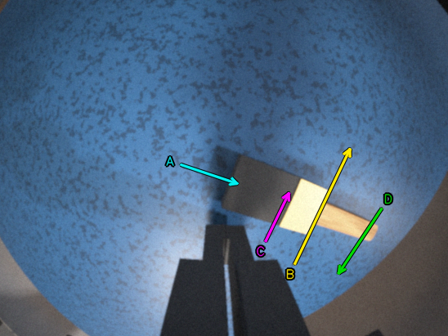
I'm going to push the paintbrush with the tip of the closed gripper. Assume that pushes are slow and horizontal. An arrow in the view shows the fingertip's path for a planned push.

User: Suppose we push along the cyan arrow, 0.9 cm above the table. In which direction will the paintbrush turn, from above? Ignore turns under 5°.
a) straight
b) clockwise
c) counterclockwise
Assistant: a
